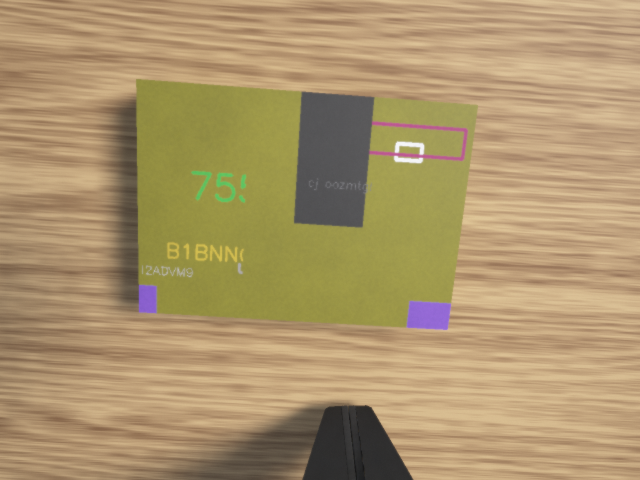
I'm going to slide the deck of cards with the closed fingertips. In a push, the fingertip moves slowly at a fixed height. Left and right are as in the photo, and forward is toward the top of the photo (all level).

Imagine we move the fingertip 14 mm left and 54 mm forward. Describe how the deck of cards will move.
It slides along with almost no turn.
